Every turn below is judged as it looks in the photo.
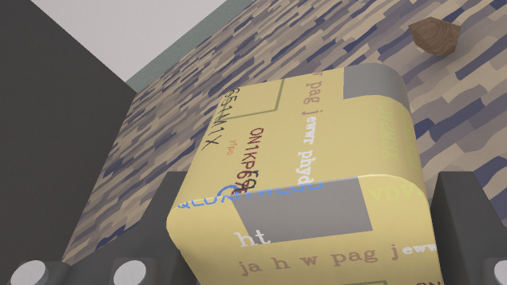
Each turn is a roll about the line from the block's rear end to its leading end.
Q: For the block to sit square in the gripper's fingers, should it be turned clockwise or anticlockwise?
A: clockwise
